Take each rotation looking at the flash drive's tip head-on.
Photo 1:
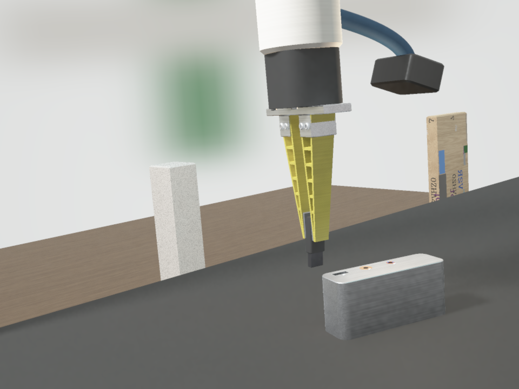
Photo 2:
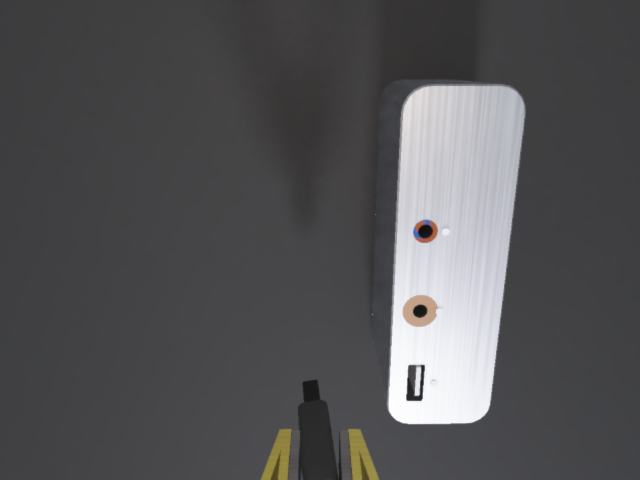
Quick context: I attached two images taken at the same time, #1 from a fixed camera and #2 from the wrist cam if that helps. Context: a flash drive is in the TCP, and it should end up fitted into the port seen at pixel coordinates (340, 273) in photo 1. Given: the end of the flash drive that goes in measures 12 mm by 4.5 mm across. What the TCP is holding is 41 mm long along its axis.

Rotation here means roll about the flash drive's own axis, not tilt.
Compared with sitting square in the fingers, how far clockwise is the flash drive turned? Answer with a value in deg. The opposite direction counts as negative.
7
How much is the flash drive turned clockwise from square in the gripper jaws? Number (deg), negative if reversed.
7
